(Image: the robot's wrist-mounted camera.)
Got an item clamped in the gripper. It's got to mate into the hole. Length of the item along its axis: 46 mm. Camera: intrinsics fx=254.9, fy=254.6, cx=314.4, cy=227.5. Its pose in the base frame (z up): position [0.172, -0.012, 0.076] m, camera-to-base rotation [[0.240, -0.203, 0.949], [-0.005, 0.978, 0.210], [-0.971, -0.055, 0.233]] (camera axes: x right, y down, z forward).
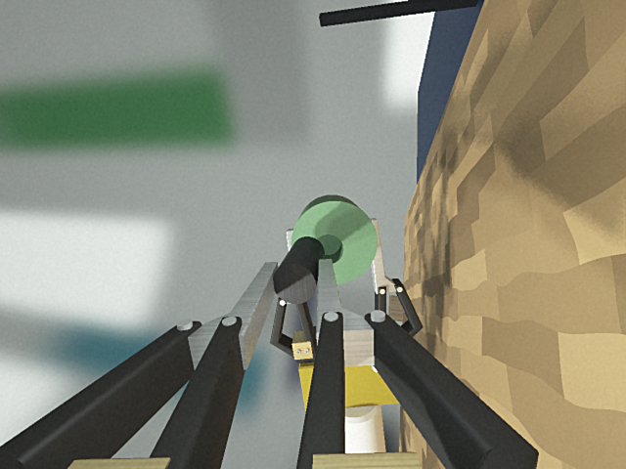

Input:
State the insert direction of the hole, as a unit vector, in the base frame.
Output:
[0.98, 0.00, 0.21]

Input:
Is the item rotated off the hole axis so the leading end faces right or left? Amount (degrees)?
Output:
right, 6°

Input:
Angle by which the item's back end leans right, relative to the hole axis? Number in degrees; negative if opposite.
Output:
-6

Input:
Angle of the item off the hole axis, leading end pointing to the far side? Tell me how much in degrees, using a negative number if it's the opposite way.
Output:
-4

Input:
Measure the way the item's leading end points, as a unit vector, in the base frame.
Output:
[0.99, -0.06, 0.11]

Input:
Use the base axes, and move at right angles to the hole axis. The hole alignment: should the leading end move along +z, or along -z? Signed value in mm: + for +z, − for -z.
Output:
-13.6

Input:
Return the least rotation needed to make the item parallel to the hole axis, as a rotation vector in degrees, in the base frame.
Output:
[-1, -6, 3]

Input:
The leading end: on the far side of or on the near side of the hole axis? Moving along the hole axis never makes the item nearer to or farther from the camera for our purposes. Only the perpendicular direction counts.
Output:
near side

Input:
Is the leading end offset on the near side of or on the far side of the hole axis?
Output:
near side

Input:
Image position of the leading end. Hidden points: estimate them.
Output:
(308,252)

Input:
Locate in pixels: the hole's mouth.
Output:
(328,249)

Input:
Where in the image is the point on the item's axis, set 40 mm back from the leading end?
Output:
(296,279)

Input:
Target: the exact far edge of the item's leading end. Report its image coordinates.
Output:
(307,267)

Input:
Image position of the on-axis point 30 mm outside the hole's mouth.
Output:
(329,263)

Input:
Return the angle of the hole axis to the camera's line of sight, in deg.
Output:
17°

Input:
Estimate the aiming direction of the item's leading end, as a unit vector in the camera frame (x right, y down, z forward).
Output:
[0.13, -0.27, 0.95]

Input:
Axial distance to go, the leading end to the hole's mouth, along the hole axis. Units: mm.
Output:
Hard to tell from this far: probably 0 to 19 mm. A closer look would settle it.

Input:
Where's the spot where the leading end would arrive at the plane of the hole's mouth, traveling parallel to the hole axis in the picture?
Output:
(309,245)

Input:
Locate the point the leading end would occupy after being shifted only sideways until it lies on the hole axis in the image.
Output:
(328,256)
